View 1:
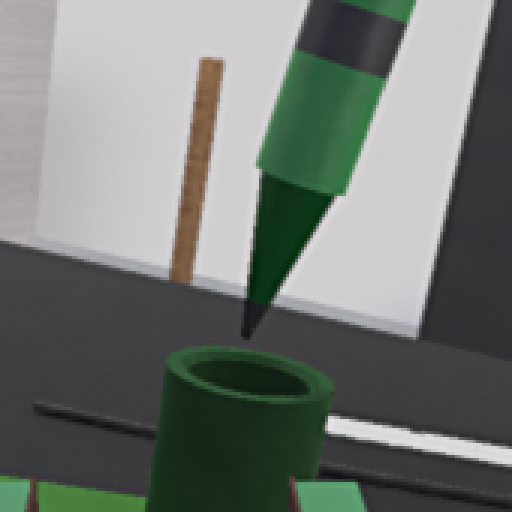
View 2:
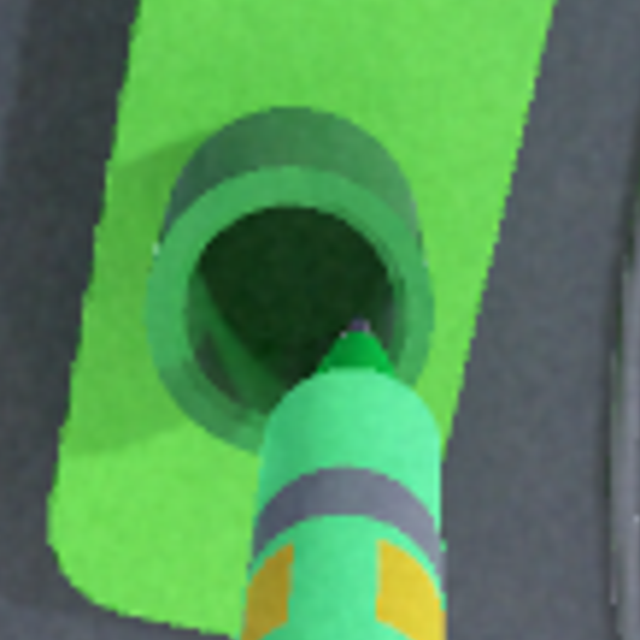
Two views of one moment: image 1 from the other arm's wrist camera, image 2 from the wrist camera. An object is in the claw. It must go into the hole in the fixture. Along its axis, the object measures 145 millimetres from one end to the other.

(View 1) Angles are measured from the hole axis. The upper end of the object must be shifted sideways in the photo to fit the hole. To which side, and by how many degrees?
Left, 9°

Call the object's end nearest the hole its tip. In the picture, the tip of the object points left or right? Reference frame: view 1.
left

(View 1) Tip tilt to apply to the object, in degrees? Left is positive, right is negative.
-9°

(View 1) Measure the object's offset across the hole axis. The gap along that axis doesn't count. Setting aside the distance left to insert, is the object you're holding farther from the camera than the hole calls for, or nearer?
Farther

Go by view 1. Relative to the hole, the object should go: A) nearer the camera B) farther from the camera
A

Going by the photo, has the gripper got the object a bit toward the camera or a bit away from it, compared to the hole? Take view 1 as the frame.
A bit away from the camera, 7.3 mm.

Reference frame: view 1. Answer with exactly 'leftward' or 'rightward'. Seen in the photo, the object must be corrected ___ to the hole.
rightward

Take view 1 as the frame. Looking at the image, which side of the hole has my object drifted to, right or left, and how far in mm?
Left, 2.1 mm
